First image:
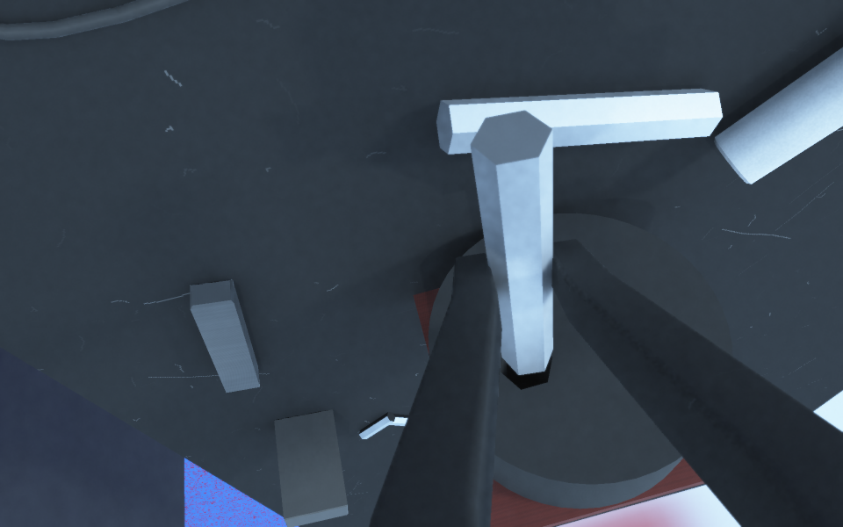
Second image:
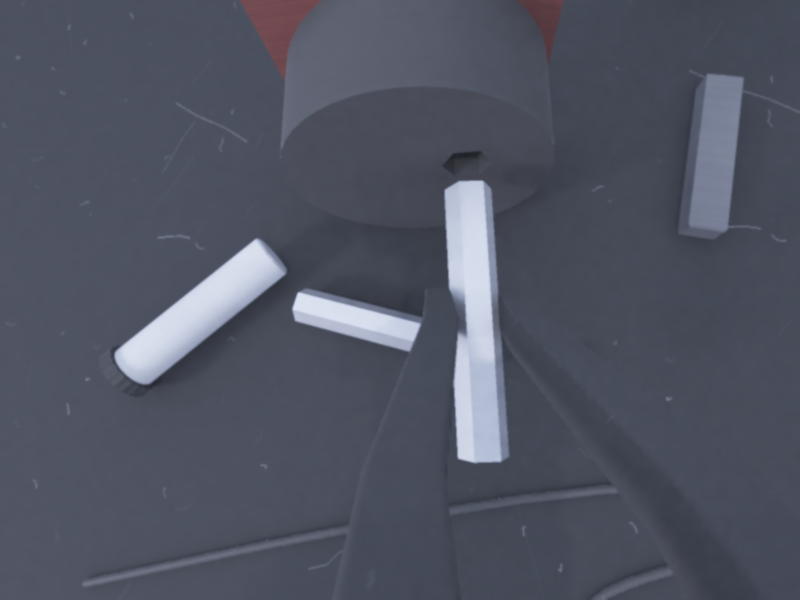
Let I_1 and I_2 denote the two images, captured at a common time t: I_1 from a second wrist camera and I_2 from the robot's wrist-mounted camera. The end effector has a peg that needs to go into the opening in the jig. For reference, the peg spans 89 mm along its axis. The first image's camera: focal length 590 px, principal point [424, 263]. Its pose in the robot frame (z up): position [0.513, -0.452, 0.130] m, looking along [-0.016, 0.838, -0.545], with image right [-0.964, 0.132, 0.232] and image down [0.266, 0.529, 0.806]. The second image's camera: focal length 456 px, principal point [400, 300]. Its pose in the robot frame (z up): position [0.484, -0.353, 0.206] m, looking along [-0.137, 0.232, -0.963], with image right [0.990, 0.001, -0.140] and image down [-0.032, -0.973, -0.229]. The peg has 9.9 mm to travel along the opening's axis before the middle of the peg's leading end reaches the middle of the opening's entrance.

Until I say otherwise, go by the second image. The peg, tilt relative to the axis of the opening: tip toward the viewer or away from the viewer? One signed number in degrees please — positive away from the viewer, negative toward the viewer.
-5

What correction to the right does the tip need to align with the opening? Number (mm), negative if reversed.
0.0

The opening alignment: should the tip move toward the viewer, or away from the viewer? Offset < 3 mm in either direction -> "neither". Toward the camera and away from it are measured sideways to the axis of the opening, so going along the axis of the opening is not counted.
neither

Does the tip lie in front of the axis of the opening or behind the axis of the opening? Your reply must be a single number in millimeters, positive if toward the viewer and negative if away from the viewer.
0.4

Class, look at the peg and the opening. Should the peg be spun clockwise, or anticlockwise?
anticlockwise

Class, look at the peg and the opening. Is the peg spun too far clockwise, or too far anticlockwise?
clockwise

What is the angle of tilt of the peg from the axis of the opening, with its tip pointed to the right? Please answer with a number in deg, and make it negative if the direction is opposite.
-1

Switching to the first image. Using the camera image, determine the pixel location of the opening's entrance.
[526, 364]

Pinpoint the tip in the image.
[527, 353]

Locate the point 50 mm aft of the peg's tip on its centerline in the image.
[520, 257]

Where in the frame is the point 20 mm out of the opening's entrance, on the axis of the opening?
[527, 338]

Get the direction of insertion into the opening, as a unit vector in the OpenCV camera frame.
[0.13, 0.53, 0.84]

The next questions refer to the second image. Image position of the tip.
[467, 189]

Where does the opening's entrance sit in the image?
[467, 163]

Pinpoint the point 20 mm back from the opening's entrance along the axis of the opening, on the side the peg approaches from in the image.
[468, 216]

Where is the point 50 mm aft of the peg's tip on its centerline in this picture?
[476, 333]

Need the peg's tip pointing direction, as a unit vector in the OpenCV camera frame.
[-0.03, -0.99, 0.15]

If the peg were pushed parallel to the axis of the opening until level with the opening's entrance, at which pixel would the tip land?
[466, 163]

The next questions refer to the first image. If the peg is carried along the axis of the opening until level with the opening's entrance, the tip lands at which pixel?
[526, 365]
